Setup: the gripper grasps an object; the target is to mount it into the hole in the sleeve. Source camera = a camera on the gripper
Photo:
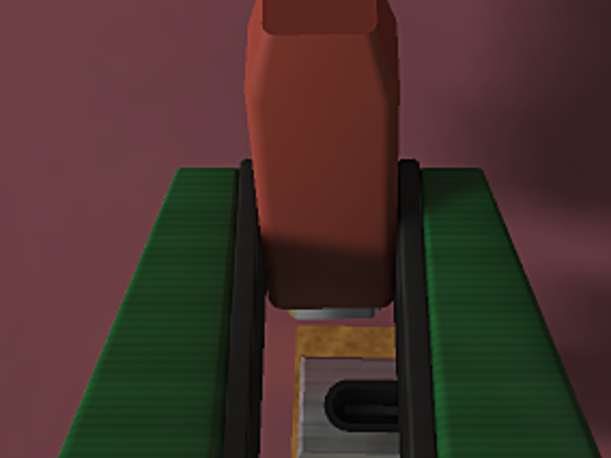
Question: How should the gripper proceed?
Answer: Swing the object's back end 2° away from the camera, pivoting on its tip. Shift the object 5 mm right and 4 mm toward the camera. Then push it straight in.
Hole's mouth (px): (382, 405)
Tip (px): (333, 306)
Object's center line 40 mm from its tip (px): (320, 17)
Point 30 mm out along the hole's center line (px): (392, 218)
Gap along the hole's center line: 9 mm
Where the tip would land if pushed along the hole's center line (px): (333, 359)
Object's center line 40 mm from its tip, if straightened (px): (334, 0)
